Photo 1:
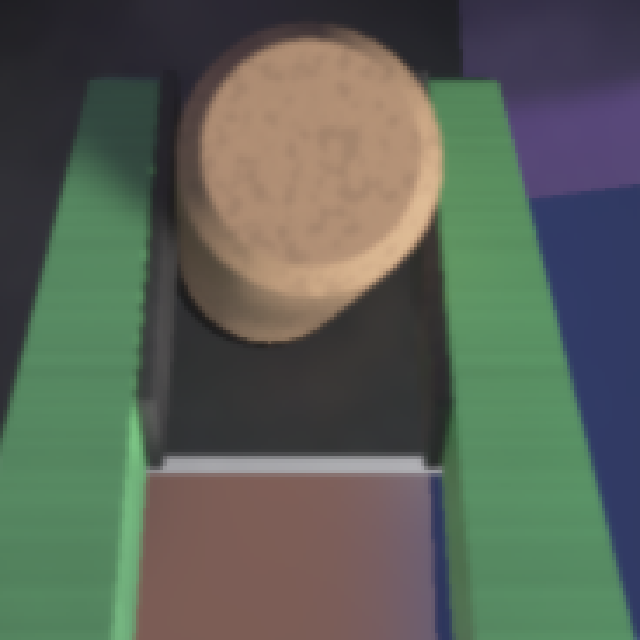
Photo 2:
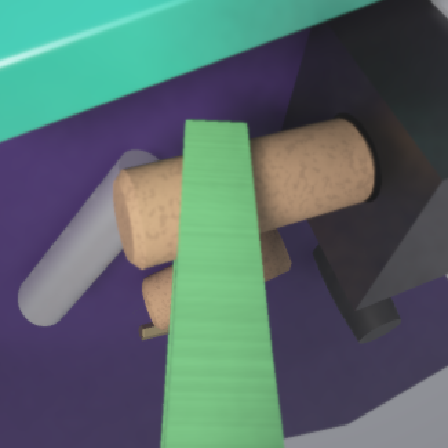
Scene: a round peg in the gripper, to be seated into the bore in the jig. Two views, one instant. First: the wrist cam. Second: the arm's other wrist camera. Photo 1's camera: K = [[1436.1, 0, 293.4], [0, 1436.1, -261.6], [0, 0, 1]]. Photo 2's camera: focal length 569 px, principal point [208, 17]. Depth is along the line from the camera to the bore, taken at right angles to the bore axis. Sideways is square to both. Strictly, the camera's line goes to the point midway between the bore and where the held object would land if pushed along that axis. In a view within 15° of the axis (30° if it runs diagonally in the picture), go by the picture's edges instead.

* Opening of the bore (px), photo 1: [264, 239]
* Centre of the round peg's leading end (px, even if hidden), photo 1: [269, 244]
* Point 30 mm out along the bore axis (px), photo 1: [258, 199]
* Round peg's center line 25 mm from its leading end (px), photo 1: [282, 214]
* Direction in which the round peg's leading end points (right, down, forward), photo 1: [-0.07, 0.44, 0.90]
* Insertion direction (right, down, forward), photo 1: [0.00, 0.45, 0.89]
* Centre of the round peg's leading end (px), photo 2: [352, 158]
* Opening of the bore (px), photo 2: [353, 156]
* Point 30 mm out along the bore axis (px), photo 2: [251, 187]
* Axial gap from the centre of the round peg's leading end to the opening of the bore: 1 mm
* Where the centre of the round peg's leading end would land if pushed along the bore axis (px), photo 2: [355, 157]
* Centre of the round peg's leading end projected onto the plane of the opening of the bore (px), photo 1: [269, 244]
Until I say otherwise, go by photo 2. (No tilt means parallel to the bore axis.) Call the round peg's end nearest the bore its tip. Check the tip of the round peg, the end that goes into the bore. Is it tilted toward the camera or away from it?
Away from it
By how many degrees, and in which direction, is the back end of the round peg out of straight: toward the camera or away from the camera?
4°, toward the camera
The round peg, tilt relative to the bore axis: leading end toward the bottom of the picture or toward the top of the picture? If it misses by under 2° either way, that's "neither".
neither
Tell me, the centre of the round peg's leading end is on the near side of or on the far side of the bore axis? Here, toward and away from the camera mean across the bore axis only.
Near side
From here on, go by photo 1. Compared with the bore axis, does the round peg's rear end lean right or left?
Right
